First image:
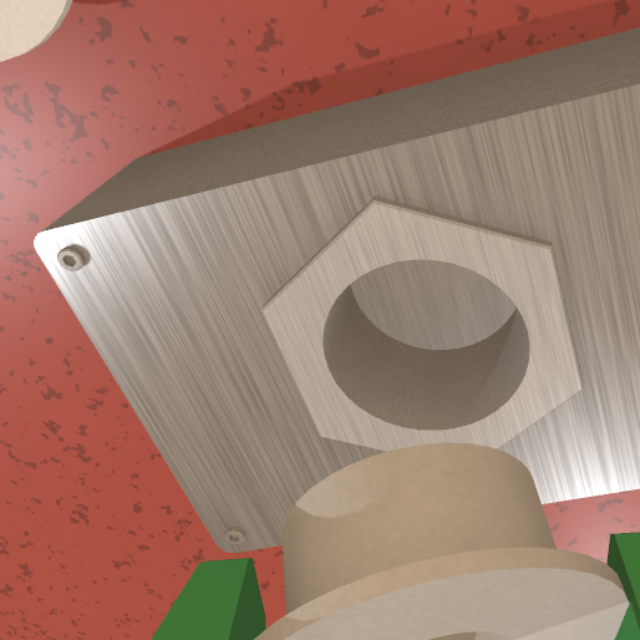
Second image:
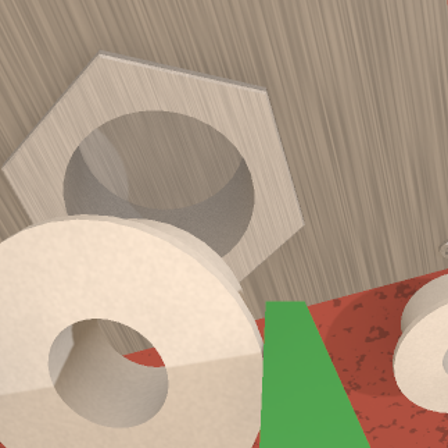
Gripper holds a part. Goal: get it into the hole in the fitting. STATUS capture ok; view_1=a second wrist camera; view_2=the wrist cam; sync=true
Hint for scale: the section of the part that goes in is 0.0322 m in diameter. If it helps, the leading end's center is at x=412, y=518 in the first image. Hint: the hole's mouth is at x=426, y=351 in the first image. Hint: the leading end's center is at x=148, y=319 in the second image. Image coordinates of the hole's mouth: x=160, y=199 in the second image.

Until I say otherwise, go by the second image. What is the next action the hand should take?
Tilt the part's tail end 17 degrees right and 12 degrees away from the camera, pivoting on its leading end. Move the part 1.3 mm right. Then slide it straight in.

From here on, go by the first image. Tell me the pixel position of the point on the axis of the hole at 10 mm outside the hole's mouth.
x=420, y=387

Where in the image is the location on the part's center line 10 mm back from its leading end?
x=427, y=596

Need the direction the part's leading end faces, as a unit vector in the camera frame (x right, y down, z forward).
[-0.22, -0.66, 0.72]

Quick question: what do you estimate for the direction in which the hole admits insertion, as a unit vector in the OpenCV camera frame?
[0.04, -0.48, 0.88]

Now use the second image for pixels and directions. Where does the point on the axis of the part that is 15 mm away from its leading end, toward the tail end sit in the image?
x=114, y=366

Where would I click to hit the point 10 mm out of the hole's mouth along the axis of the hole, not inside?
x=159, y=229

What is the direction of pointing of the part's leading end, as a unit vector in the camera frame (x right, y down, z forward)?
[0.15, -0.46, 0.88]

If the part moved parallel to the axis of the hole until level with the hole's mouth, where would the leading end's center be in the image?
x=153, y=197

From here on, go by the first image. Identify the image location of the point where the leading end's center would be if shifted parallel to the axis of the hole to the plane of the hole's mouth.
x=433, y=353

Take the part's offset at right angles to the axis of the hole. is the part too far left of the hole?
no
